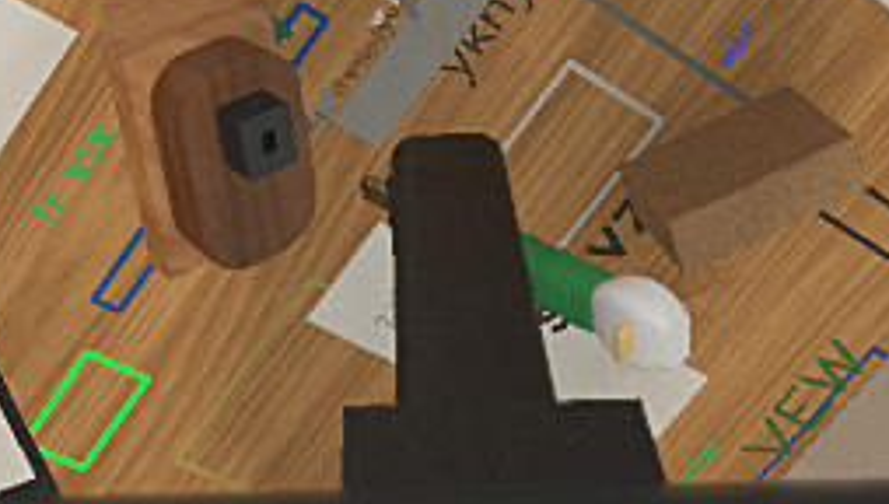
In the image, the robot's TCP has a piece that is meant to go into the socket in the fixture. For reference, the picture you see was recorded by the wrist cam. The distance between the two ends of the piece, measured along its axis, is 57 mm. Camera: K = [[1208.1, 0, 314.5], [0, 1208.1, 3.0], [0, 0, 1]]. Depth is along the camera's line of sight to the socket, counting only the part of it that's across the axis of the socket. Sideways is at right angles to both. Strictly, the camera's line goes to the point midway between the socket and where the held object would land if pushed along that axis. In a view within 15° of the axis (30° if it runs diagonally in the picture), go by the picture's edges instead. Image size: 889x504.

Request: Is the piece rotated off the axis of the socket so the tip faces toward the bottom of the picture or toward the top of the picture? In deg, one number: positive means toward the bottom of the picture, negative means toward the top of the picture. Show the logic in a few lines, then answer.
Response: Tip at (366,186)
50 mm back along its center line: (628,316)
If it were straight, that would be at (629,340)
The difference has a component of 20.1 px toward the top of the picture
At about 8.75 px/mm, that's 20.1 / 8.75 = 2.3 mm
Its tail end leans asin(2.3 / 50) = 3° that way, so its tip points toward the bottom of the picture
Answer: 3
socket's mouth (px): (269,142)
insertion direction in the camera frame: [-0.57, -0.24, 0.79]
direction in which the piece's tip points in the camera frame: [-0.56, -0.18, 0.81]
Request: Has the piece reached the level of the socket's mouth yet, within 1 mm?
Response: no
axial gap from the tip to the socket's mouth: 23.9 mm
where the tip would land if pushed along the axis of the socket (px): (278,134)
